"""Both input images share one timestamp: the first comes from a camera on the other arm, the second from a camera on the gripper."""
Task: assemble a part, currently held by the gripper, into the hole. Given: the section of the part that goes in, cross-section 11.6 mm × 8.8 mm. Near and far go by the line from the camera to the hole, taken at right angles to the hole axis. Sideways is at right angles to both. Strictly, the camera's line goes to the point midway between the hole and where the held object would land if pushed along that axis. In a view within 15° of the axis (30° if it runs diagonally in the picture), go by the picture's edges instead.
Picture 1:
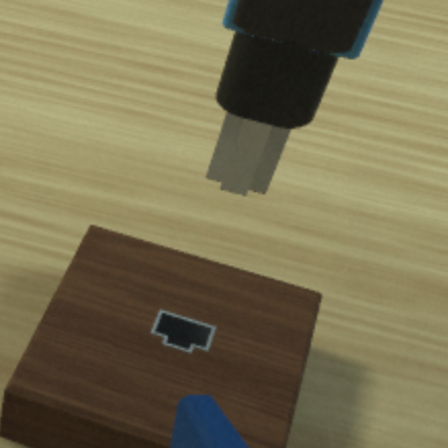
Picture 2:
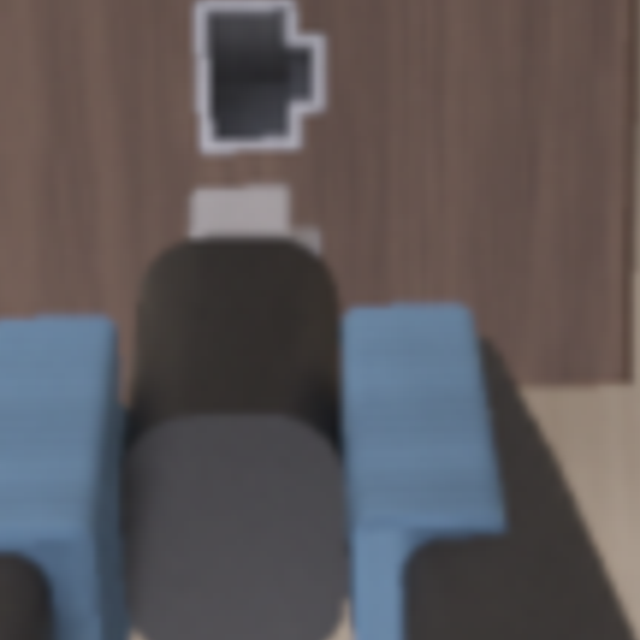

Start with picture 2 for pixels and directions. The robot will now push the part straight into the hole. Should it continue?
Yes. It's lined up and straight, so push it straight in.
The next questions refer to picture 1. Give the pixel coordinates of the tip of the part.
(238, 177)
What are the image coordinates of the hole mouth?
(183, 330)
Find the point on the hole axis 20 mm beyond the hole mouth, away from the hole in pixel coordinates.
(208, 261)
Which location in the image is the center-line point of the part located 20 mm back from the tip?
(274, 76)
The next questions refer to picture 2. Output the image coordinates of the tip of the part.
(243, 261)
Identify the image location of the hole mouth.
(247, 75)
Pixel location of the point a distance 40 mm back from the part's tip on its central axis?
(234, 525)
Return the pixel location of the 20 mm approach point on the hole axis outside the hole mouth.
(245, 159)
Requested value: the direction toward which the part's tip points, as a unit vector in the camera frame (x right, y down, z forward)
[0.00, -0.42, 0.91]
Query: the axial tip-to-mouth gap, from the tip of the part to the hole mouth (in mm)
40.3 mm
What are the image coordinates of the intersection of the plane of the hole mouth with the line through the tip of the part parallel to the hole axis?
(247, 75)
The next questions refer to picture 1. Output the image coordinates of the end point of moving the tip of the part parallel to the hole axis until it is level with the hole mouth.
(183, 330)
